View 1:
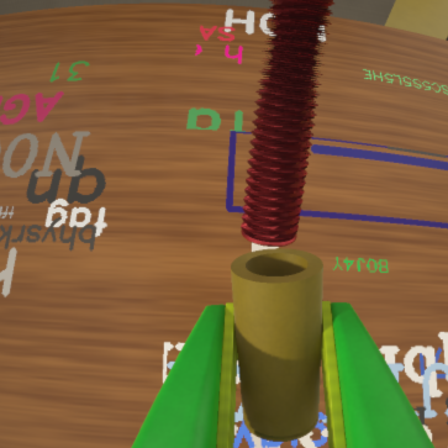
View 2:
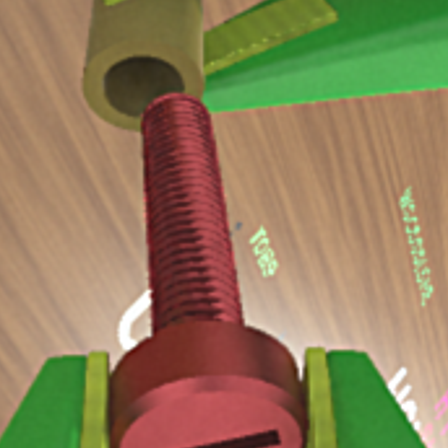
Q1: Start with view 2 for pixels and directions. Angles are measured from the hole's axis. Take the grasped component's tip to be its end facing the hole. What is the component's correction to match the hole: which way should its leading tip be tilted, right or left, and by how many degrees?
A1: Right, 3 degrees

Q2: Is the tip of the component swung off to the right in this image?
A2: No.

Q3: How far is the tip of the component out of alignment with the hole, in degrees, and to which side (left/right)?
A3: 3 degrees, left

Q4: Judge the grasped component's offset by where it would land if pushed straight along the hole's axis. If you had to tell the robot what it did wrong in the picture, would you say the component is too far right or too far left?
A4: I'd say it's too far right.

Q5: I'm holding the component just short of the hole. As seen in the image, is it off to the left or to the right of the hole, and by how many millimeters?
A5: To the right, 3.8 mm

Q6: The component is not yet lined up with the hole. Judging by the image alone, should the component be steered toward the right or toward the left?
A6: Toward the left

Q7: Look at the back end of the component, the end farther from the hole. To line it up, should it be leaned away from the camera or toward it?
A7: Away

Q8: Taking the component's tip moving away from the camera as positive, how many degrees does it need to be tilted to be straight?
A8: -10°
